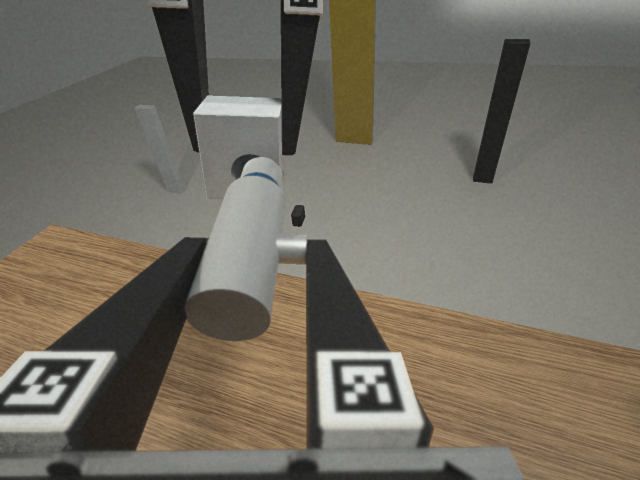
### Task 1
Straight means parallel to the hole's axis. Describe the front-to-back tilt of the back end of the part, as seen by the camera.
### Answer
Leaning away from the camera
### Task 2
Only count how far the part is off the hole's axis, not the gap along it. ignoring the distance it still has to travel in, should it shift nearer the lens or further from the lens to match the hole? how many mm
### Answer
further from the lens, 6 mm
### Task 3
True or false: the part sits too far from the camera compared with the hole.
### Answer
False
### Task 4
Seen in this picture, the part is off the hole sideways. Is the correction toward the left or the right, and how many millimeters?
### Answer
Toward the left, 5 mm
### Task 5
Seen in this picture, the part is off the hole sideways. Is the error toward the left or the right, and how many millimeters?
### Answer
Toward the right, 5 mm
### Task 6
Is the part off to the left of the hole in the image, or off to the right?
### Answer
It's off to the right.
